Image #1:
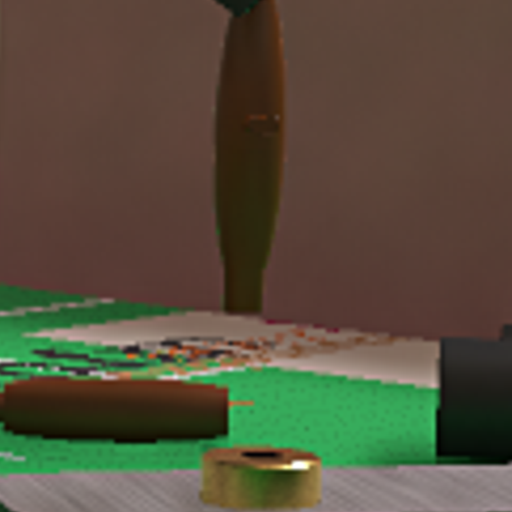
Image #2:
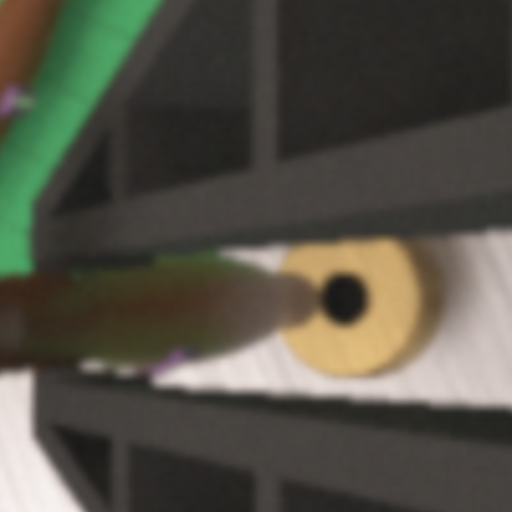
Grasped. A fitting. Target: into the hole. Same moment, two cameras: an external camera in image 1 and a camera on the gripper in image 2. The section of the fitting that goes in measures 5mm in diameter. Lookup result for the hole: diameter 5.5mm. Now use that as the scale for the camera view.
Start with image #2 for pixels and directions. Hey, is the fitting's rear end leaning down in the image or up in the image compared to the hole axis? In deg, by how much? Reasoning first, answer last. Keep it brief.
Tip at (293, 299)
30 mm back along its center line: (124, 313)
If it were straight, that would be at (123, 297)
The difference has a component of 16.3 px down in the image
At about 13.2 px/mm, that's 16.3 / 13.2 = 1.2 mm
Its rear end leans asin(1.2 / 30) = 2° that way, so its tip points up in the image
Final answer: Down, 2 degrees
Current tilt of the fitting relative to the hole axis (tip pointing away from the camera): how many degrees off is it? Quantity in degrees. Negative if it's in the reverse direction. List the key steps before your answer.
Tip at (293, 299)
30 mm back along its center line: (124, 313)
If it were straight, that would be at (123, 297)
The difference has a component of 1.6 px towards the camera
At about 11.59 px/mm, that's 1.6 / 11.59 = 0.1 mm
Its rear end leans asin(0.1 / 30) = 0° that way
Final answer: 0
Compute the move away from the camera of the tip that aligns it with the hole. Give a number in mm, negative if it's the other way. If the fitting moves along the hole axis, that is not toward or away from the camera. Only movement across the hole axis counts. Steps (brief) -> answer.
Image #2: tip at (293, 299), hole at (344, 299)
Image #1: tip at (242, 312), hole at (261, 455)
Let g be the gap along the axis, d the offset away from image #2's camera, and s the offset downward in image #2
s ≈ 0.2 mm
In image #2 it looks 4.3 mm out along the axis: 0.4 g + 0.92 d = 4.3
In image #1 it looks 17.8 mm out along the axis: 0.99 g - 0.03 d + 0.16 s = 17.8
Solving: g = 17.9 mm, d = -3.1 mm
Final answer: 3.1
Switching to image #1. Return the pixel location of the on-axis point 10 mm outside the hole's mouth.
(264, 376)
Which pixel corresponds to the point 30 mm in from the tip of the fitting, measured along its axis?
(252, 74)
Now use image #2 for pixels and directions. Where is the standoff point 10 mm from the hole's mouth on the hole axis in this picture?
(298, 298)
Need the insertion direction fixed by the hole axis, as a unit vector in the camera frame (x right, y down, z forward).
[0.59, 0.02, 0.80]
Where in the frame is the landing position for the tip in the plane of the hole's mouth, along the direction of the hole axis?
(375, 301)
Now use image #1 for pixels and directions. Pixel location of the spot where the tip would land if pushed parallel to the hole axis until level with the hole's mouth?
(237, 453)
